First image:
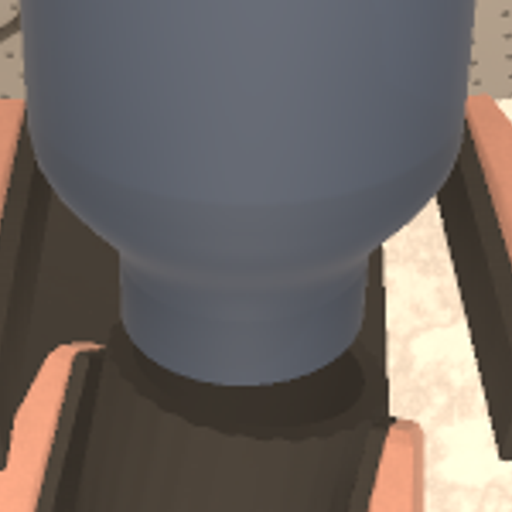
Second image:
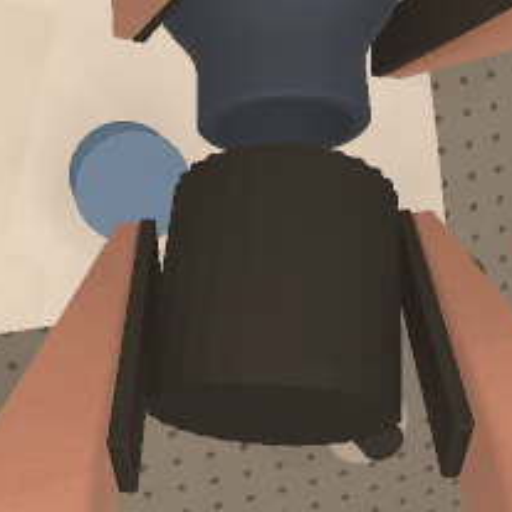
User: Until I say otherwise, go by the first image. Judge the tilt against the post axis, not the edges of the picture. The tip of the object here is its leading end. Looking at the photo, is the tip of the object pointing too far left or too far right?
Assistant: It's pointing too far right.
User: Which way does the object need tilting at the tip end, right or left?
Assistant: Left
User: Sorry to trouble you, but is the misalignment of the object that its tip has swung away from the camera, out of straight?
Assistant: Yes
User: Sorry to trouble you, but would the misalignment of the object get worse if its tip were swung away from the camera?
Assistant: Yes
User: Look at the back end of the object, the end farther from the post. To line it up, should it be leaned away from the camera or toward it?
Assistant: Away
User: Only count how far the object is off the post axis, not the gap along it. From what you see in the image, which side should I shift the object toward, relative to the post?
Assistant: The left
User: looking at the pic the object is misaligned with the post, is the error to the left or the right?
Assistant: to the right
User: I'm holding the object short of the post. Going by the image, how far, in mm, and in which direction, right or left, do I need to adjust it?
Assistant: 0.9 mm, left
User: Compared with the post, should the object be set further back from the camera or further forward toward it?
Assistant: Further forward
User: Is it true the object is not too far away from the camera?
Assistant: No
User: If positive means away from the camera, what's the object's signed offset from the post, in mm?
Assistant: +3.0 mm
